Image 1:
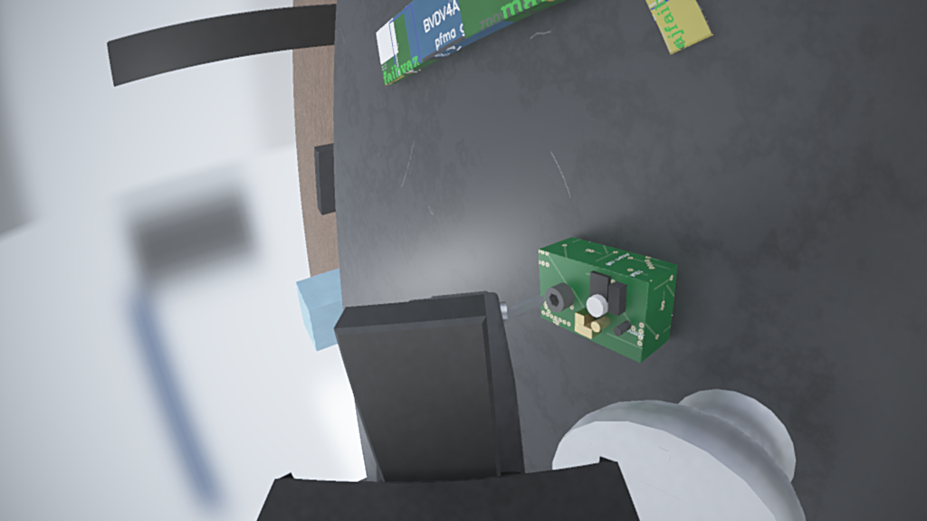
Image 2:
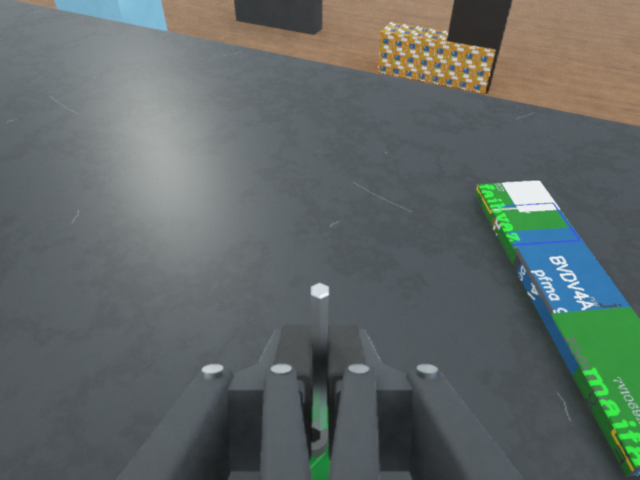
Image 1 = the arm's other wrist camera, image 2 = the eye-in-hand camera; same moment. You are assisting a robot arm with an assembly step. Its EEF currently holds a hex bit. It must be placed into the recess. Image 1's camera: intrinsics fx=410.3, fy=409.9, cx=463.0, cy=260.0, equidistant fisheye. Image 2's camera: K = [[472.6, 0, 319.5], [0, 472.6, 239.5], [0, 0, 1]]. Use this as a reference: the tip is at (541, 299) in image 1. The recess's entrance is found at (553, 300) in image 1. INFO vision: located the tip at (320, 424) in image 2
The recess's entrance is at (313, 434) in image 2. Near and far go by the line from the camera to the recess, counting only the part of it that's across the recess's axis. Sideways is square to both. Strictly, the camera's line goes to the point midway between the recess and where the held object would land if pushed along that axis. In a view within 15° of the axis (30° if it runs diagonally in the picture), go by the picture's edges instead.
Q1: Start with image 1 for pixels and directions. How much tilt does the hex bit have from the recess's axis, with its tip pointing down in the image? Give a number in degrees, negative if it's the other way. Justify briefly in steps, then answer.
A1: Tip at (541, 299)
10 mm back along its center line: (522, 308)
If it were straight, that would be at (522, 308)
The difference has a component of 0.2 px down in the image
At about 2.69 px/mm, that's 0.2 / 2.69 = 0.1 mm
Its back end leans asin(0.1 / 10) = 1° that way, so its tip points up in the image
Answer: -1
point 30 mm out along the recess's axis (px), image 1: (494, 328)
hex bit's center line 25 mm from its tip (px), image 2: (320, 387)
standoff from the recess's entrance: 6.1 mm
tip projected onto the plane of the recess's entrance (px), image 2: (320, 432)
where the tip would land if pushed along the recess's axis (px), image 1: (552, 294)
